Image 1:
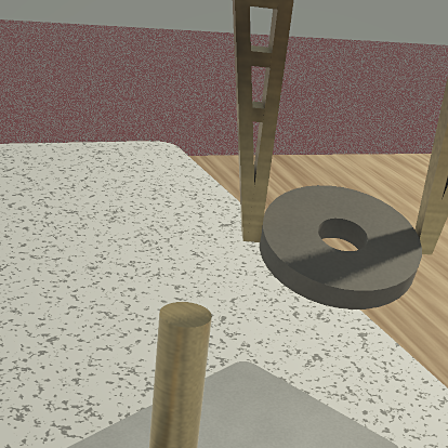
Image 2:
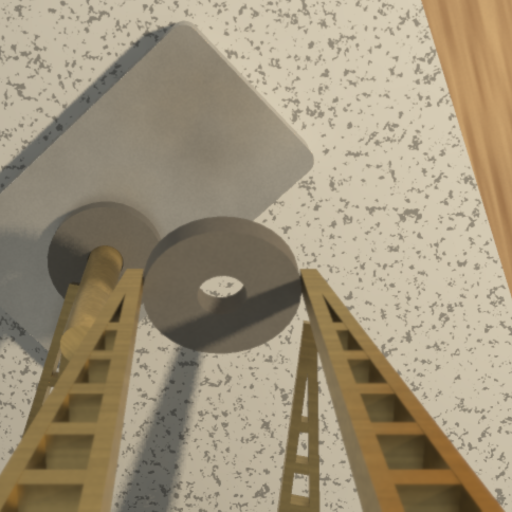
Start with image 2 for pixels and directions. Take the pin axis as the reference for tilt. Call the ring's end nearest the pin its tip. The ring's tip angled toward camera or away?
toward
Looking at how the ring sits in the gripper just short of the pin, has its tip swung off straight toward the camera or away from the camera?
Its tip has swung 16° toward the camera.
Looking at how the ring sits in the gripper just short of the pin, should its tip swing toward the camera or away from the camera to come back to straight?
Its tip should swing 16° away from the camera.
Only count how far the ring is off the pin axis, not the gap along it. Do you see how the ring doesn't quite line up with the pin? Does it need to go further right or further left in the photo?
It needs to go further left.
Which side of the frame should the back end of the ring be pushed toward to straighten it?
Left
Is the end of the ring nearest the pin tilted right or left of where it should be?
left
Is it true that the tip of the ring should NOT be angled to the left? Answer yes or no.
yes
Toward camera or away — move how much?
25.9 mm away from the camera.
